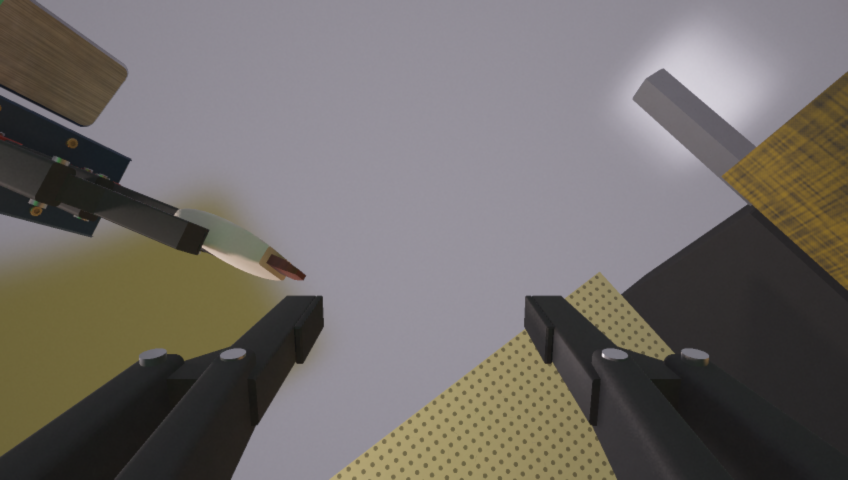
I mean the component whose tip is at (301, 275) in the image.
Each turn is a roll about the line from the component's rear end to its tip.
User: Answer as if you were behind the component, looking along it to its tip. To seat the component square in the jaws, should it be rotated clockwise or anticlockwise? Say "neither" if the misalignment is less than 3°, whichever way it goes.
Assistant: Clockwise

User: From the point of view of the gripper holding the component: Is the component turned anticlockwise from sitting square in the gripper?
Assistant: Yes

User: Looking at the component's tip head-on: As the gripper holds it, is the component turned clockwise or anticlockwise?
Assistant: Clockwise

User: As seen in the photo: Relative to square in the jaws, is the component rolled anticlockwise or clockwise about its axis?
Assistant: Clockwise
